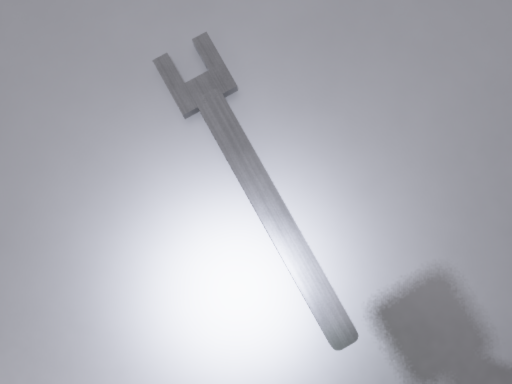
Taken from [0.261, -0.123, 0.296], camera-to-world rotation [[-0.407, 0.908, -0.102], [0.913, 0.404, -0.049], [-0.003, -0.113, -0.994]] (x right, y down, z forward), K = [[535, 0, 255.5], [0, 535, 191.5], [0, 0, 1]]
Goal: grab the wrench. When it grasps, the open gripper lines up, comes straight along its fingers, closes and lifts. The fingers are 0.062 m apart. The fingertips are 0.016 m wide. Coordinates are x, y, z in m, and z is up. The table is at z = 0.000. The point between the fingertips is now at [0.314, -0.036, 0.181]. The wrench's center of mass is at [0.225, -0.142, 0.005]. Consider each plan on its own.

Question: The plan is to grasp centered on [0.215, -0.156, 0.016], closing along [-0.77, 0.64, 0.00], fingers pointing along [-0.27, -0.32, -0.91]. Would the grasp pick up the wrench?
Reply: No.

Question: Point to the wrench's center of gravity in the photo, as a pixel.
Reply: [253, 178]

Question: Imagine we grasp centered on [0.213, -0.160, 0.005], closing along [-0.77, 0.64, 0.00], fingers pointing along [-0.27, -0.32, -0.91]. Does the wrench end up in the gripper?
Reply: Yes.

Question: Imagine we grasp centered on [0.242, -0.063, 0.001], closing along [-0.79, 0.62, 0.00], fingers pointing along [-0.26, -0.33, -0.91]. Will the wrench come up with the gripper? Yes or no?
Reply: No

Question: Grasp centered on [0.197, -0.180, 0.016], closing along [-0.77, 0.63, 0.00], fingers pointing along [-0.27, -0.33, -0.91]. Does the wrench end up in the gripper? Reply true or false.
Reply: false
